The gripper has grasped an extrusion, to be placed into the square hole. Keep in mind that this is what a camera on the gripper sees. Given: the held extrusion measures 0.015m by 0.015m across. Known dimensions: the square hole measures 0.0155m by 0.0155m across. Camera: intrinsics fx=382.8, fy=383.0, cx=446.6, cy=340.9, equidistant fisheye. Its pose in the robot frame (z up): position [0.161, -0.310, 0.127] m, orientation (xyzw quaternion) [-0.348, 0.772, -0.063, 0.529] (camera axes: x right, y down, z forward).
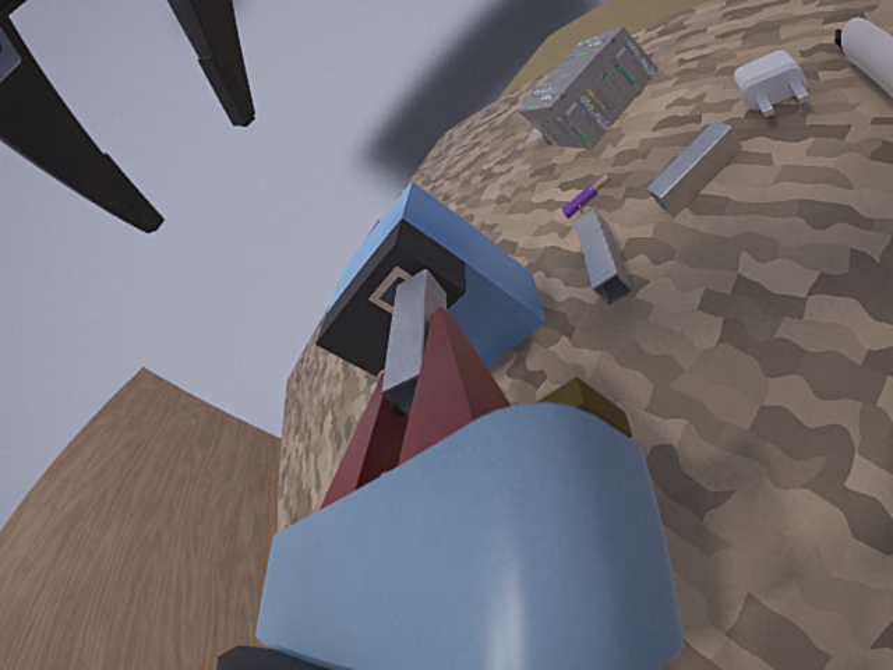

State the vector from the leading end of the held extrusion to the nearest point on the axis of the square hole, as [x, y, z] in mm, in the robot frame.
[4.2, 11.5, 1.5]
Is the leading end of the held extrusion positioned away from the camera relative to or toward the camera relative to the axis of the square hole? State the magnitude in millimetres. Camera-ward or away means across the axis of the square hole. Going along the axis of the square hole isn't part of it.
toward, 9.9 mm
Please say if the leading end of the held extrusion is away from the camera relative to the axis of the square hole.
no
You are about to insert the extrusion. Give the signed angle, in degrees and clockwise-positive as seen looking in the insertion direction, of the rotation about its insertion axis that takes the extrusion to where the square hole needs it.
-17.0°
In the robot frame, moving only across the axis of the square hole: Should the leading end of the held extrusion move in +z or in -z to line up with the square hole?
+z
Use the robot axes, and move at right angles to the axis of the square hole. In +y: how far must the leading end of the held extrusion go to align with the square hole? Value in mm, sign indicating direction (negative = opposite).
11.5
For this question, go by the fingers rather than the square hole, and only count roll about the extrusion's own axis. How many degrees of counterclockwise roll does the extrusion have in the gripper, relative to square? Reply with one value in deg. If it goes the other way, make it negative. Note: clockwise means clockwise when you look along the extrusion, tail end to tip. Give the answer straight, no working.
-17.0
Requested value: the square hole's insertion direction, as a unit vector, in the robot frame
[0.94, -0.34, 0.00]
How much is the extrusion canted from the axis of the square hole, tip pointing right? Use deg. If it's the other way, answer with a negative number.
-1.6
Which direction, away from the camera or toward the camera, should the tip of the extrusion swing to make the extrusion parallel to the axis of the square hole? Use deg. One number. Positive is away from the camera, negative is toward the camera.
-3.2
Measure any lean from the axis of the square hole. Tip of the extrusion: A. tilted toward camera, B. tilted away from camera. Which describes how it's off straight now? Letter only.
B
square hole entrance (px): (403, 296)
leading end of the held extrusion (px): (421, 290)
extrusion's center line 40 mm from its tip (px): (417, 359)
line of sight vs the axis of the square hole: 38.2 degrees
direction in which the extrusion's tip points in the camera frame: [-0.02, -0.66, 0.75]
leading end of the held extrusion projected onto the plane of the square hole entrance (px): (422, 280)
